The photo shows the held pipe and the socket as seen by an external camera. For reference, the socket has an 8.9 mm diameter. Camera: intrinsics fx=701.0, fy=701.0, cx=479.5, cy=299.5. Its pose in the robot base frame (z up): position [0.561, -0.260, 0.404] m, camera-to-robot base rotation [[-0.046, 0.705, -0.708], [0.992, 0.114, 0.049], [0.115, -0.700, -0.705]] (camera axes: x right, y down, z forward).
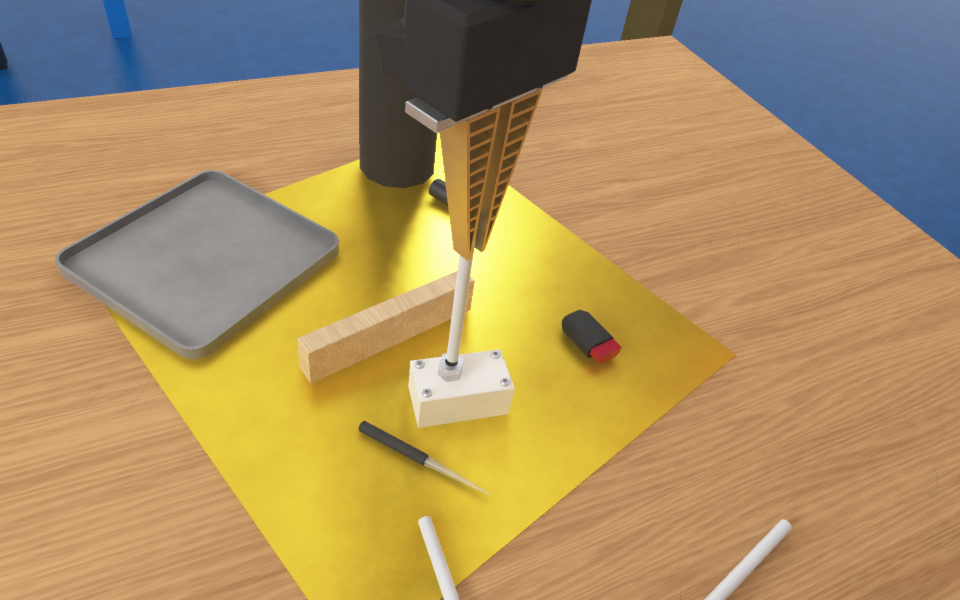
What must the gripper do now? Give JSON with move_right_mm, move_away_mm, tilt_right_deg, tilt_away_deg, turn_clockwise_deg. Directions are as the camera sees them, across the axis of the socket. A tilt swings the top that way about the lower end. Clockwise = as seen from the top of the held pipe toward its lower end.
{"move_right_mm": -0.3, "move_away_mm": 0.1, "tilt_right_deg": 0, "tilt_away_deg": 0, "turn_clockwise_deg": 0}
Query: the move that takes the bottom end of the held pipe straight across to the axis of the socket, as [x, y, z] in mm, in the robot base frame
[-0.1, -0.3, 0.0]
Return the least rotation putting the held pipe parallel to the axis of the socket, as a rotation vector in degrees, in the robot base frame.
[0, 0, 0]
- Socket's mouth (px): (451, 361)
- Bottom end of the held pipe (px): (452, 358)
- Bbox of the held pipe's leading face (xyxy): [446, 353, 458, 362]
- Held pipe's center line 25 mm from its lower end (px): (455, 332)
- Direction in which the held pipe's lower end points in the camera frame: [-0.11, 0.70, 0.70]
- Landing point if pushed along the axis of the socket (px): (452, 361)
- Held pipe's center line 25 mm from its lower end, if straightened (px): (455, 333)
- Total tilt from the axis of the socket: 0°
